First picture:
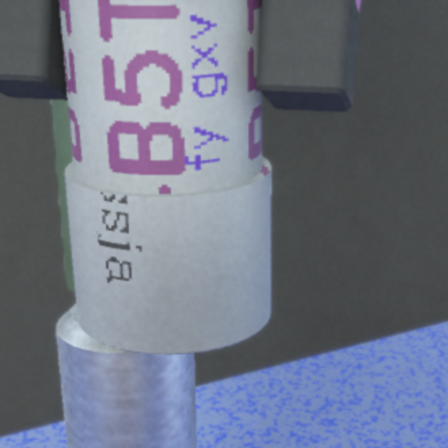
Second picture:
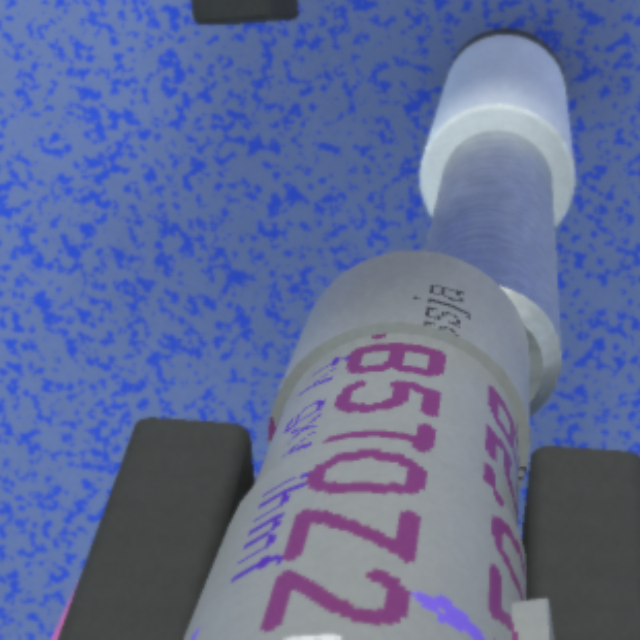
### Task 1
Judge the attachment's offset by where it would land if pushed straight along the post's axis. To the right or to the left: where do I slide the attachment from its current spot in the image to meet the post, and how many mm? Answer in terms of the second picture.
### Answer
To the right, 6.8 mm
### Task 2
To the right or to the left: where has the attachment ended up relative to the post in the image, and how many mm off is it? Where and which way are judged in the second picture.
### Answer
To the left, 6.8 mm
